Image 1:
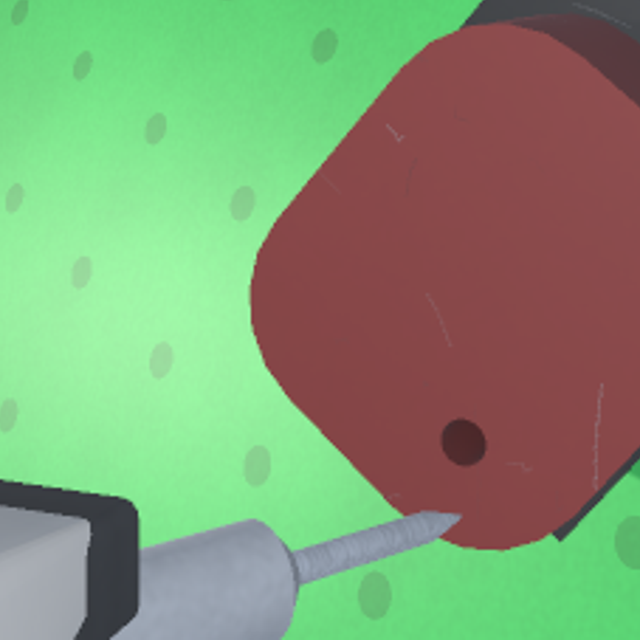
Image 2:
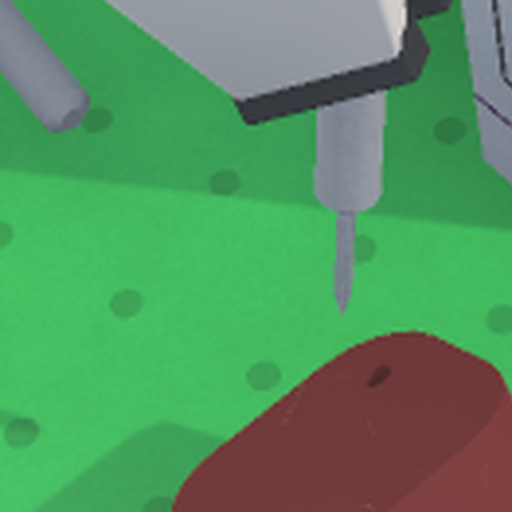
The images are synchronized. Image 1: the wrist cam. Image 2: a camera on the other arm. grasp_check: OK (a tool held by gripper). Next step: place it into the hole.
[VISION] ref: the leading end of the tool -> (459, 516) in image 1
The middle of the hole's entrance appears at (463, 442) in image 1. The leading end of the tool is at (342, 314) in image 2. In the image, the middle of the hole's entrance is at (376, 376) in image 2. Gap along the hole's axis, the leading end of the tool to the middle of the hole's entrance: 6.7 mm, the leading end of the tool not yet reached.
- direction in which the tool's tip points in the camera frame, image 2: [-0.03, 0.88, 0.48]
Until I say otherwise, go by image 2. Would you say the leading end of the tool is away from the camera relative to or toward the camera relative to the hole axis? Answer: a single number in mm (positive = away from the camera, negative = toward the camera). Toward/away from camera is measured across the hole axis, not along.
3
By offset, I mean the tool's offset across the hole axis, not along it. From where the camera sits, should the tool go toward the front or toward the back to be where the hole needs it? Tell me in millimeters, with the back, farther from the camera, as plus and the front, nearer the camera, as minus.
-3 mm
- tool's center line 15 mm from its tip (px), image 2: (347, 202)
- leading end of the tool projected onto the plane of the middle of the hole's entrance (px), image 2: (368, 364)
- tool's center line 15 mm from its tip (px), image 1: (278, 574)
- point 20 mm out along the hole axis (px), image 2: (296, 222)
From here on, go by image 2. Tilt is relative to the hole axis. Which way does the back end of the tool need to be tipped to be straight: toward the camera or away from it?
The back end needs to be tipped away from the camera.
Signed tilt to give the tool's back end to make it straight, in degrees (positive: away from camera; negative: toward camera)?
+18°
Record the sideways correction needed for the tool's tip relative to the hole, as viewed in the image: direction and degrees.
Right, 23°
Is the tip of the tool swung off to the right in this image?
No.
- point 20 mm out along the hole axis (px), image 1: (363, 557)
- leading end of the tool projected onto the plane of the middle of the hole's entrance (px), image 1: (486, 480)
